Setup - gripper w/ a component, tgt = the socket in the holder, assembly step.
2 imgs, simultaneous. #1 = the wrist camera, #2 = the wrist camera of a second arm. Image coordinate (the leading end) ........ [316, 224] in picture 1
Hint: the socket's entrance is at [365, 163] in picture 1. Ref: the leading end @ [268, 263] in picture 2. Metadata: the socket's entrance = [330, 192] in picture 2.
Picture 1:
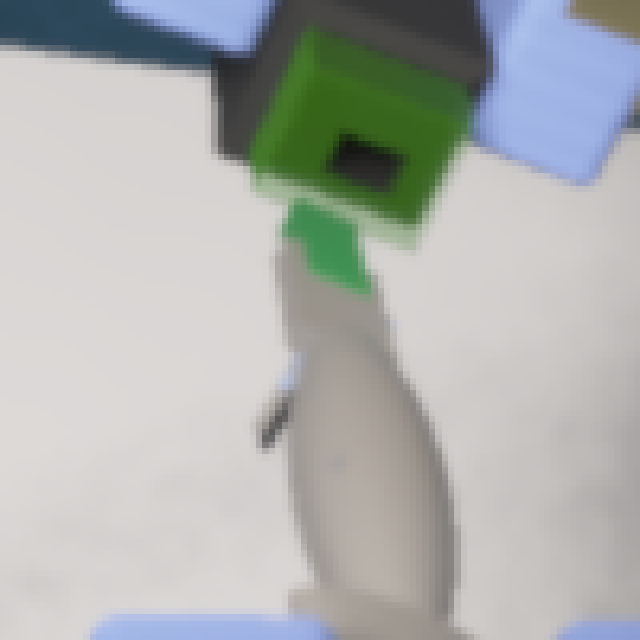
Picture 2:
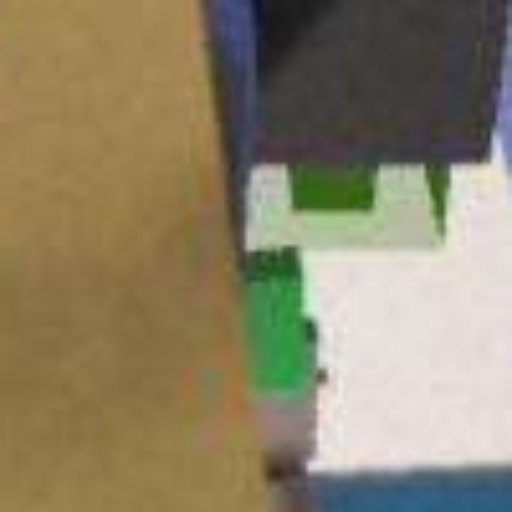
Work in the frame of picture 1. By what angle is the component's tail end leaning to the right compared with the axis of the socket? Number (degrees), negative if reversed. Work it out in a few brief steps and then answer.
Leading end at [316, 224]
30 mm back along its center line: [378, 535]
If it were straight, that would be at [356, 525]
The difference has a component of 20.7 px to the right
At about 22.57 px/mm, that's 20.7 / 22.57 = 0.9 mm
Its tail end leans asin(0.9 / 30) = 2° that way, so its leading end points to the left
So: 2
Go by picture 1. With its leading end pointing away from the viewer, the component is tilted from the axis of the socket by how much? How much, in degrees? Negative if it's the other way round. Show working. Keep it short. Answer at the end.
Leading end at [316, 224]
30 mm back along its center line: [378, 535]
If it were straight, that would be at [356, 525]
The difference has a component of 13.3 px away from the viewer
At about 19.16 px/mm, that's 13.3 / 19.16 = 0.7 mm
Its tail end leans asin(0.7 / 30) = 1° that way, so its leading end points toward the viewer
So: -1
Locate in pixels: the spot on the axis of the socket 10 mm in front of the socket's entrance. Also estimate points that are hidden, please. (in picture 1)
[379, 243]
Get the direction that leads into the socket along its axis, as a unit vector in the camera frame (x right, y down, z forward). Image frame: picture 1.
[0.03, -0.39, 0.92]
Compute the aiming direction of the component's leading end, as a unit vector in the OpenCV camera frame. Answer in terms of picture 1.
[-0.01, -0.41, 0.91]
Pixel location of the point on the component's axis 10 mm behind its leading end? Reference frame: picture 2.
[266, 396]
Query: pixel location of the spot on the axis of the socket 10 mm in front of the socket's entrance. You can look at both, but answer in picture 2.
[318, 332]
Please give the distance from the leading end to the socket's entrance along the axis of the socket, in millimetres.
6.7 mm
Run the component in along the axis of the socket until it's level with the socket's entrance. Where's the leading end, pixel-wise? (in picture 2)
[274, 169]
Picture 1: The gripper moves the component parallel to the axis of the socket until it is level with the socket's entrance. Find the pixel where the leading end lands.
[309, 171]
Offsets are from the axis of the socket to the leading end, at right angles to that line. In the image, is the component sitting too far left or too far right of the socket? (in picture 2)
Left
